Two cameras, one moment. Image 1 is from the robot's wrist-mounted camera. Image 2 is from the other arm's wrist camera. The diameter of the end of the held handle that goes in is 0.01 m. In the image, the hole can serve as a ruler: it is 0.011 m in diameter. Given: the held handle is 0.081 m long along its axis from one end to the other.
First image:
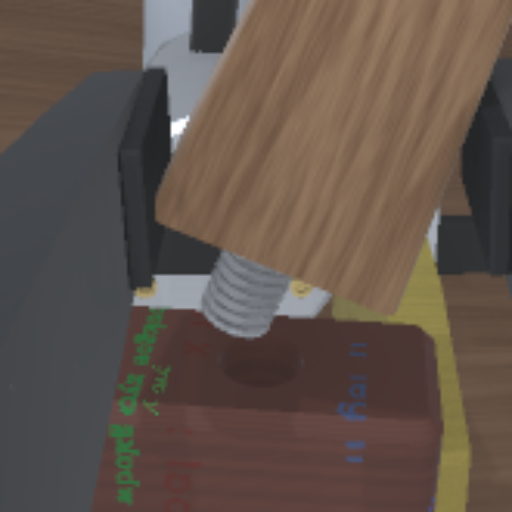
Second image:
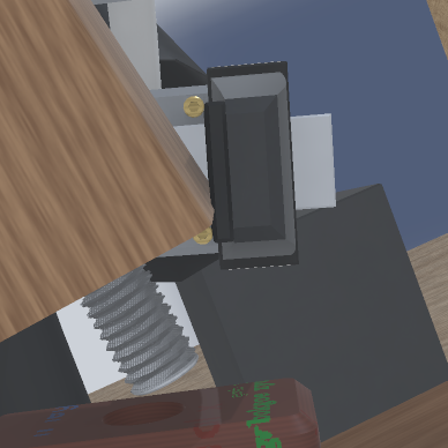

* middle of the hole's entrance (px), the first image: x=261, y=359
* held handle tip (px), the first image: x=233, y=315
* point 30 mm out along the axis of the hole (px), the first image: x=271, y=148
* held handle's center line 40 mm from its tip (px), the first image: x=357, y=44
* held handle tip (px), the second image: x=166, y=376
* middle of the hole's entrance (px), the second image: x=143, y=413
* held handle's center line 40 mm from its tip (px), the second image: x=5, y=97
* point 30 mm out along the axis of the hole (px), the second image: x=105, y=183
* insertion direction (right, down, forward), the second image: [0.16, 0.98, 0.12]
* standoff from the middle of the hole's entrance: 4.9 mm
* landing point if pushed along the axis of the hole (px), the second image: x=172, y=413
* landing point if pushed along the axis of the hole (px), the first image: x=232, y=348
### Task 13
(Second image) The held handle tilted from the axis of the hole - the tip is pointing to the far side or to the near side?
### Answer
far side
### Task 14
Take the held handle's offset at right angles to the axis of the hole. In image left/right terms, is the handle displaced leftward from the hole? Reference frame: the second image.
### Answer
No
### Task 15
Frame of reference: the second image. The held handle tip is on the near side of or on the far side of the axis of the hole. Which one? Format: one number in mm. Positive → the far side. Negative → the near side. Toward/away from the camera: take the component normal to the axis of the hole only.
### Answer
-2.6
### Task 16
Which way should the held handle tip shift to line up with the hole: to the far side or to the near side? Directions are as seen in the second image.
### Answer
far side
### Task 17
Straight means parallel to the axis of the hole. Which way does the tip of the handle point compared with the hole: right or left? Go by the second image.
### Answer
Right
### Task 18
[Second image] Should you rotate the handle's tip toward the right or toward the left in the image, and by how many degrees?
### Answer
Toward the left, 20.4°
